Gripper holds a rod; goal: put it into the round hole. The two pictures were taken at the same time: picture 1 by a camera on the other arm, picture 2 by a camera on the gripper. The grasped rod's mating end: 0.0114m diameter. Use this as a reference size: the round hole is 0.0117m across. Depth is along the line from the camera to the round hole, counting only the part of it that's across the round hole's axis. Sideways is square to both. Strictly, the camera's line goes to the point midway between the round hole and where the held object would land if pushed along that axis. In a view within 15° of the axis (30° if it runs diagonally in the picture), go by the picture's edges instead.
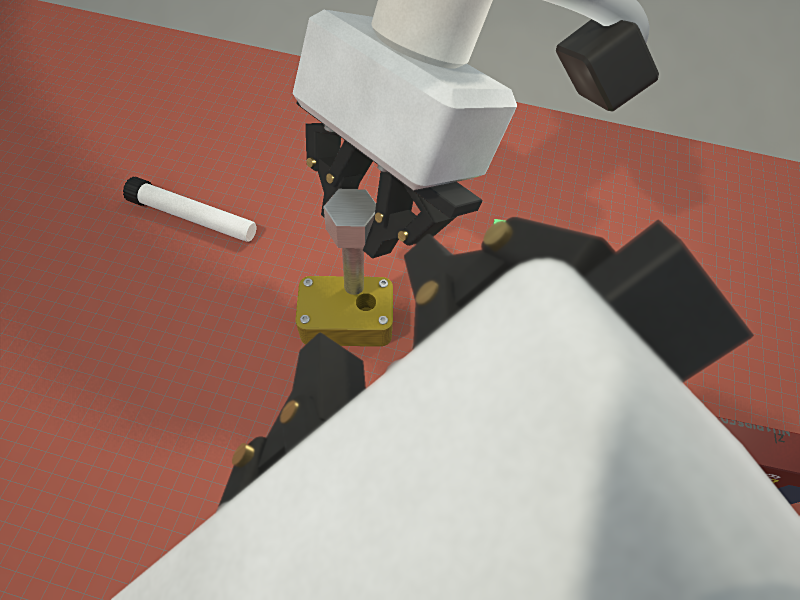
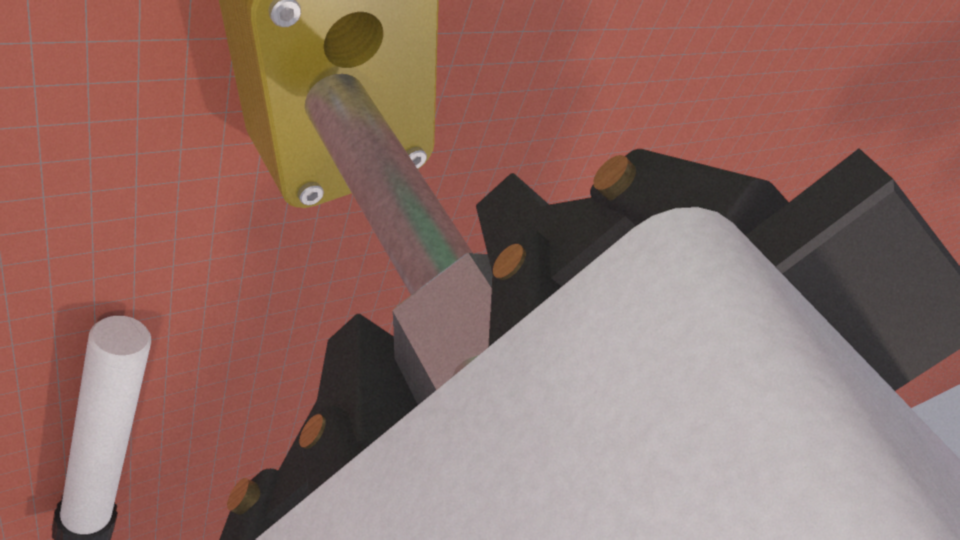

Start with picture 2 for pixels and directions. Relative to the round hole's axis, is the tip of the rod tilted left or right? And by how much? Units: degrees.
Right, 1°
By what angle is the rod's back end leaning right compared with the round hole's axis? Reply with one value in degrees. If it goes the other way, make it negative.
-1
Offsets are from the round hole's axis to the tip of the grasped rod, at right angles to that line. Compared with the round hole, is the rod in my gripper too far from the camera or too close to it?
It's too far from the camera.
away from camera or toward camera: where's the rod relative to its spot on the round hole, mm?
away from camera, 3.4 mm
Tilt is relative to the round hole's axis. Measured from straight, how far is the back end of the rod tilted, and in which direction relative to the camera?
2°, toward the camera
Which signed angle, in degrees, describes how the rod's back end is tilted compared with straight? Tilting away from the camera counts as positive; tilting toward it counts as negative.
-2°
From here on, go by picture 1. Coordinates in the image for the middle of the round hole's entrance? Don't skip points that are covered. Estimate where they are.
(365, 302)
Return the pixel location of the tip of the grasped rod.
(354, 286)
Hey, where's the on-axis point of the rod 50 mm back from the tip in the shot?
(352, 231)
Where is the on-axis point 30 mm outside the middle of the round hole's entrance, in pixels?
(365, 274)
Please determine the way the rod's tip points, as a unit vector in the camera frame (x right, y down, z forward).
[-0.05, 0.52, 0.85]
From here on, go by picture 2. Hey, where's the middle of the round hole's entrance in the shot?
(354, 40)
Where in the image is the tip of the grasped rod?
(334, 100)
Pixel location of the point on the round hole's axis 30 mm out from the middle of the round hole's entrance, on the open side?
(430, 145)
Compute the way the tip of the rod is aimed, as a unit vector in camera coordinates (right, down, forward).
[-0.46, -0.71, 0.54]
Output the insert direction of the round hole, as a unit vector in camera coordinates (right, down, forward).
[-0.49, -0.70, 0.52]
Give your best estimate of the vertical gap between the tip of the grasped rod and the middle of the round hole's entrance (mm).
6.0 mm
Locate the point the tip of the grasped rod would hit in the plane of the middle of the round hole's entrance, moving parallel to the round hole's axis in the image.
(321, 80)
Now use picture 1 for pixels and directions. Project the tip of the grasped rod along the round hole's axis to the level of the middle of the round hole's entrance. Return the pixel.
(354, 291)
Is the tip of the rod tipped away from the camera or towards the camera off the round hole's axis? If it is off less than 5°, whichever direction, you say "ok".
ok
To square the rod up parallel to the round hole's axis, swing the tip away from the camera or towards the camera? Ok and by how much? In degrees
Away, 2°
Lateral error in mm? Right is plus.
-6.2 mm
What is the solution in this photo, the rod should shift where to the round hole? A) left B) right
B
